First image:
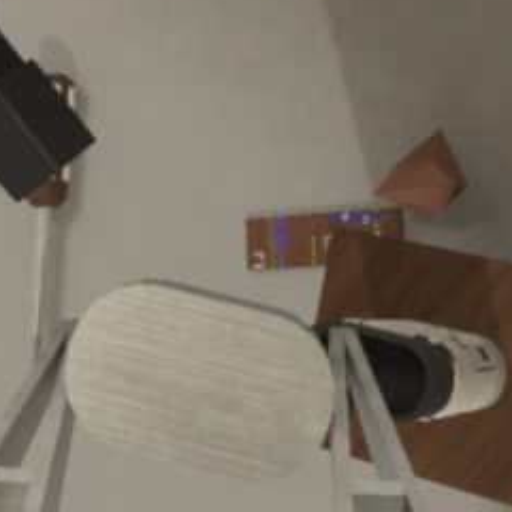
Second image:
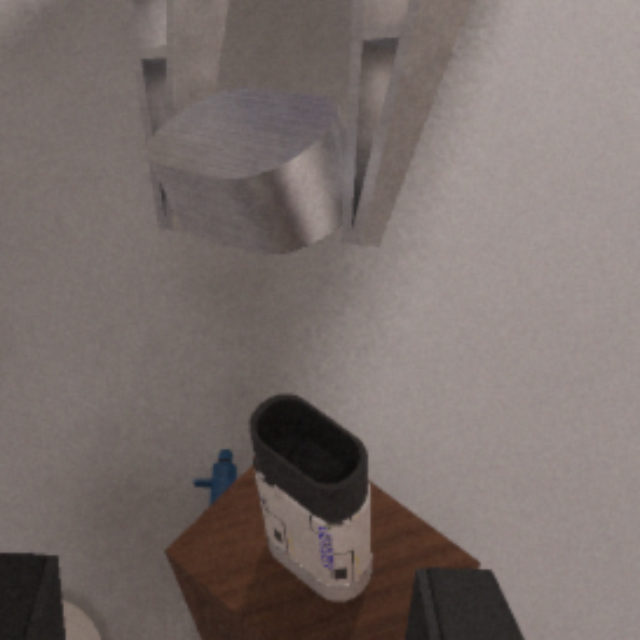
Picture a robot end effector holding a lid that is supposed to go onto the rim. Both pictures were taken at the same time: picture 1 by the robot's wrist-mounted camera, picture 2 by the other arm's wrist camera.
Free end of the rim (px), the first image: (362, 371)
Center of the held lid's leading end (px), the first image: (205, 368)
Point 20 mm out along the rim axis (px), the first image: (324, 374)
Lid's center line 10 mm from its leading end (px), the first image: (200, 379)
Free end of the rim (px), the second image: (307, 440)
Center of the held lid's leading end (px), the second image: (268, 205)
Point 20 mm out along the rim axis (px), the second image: (302, 385)
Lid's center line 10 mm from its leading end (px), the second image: (243, 144)
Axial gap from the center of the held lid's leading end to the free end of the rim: 68.7 mm
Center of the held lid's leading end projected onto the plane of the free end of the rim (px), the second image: (297, 446)
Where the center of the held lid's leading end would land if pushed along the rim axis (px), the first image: (368, 358)

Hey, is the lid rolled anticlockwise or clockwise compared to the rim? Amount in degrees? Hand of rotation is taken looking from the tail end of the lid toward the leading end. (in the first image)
Clockwise, 2°

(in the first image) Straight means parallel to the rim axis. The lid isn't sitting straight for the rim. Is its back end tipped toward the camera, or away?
Toward

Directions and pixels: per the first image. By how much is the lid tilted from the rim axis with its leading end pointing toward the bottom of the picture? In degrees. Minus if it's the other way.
-7

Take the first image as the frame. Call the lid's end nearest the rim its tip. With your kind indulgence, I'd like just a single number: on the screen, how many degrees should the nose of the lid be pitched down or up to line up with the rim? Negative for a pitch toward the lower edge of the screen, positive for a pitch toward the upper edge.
-7°

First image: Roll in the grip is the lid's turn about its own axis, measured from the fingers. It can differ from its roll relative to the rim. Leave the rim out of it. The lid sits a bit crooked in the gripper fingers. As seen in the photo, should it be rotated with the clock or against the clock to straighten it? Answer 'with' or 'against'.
against

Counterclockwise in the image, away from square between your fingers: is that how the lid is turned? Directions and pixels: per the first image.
No

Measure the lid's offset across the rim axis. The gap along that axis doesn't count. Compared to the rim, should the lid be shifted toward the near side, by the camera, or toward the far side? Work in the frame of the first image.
Toward the far side, 1.4 mm.

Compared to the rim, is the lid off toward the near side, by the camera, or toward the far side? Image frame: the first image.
Toward the near side, 1.4 mm.

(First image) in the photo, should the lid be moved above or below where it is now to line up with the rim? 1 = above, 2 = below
2

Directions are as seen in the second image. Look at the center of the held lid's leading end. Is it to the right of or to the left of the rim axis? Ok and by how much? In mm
Left, 2.3 mm
